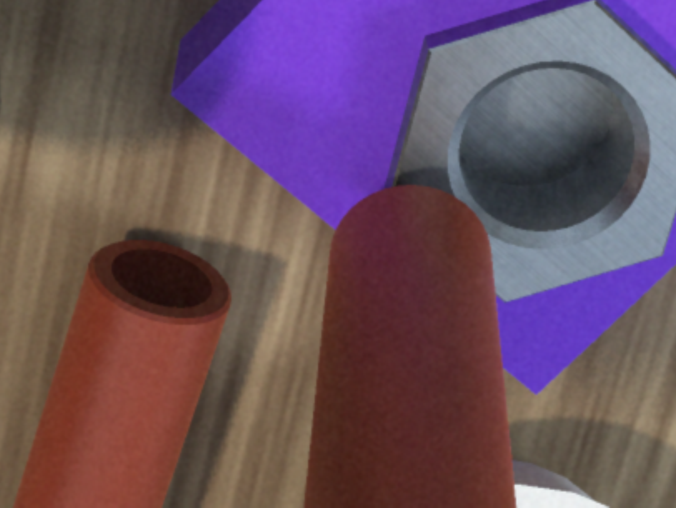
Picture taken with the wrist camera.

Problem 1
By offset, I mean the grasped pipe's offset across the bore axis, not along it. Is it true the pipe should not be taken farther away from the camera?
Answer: Yes

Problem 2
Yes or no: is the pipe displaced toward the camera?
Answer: No

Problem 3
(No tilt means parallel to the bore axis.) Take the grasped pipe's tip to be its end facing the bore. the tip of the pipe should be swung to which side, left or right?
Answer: left
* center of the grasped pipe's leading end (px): [410, 258]
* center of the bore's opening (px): [549, 156]
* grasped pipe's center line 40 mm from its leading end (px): [410, 455]
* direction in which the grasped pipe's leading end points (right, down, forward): [0.00, -0.29, 0.96]
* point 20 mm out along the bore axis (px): [578, 228]
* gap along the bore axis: 5 mm
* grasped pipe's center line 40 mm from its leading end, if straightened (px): [442, 447]
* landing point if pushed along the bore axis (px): [407, 238]
